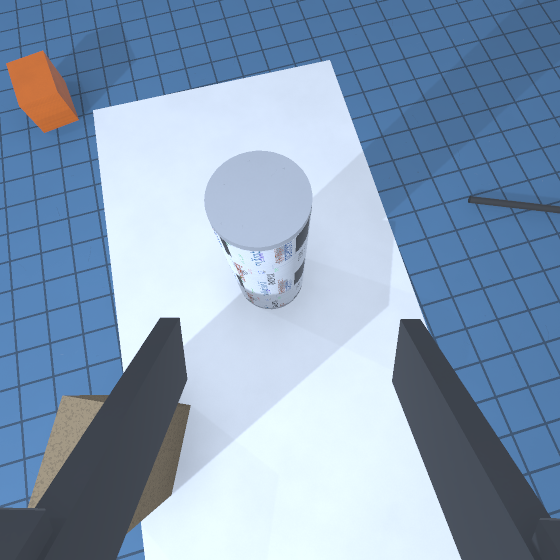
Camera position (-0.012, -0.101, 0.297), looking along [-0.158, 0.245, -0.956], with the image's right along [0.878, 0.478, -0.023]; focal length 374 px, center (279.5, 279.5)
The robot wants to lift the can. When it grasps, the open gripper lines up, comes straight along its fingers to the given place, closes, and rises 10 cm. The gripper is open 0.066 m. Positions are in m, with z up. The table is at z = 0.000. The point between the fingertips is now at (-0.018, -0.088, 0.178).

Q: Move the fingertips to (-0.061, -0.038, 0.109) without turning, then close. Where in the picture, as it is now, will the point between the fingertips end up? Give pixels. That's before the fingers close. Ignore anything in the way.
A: (263, 242)

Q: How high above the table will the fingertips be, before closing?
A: 0.109 m

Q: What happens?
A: It's held firmly, and lifts cleanly.
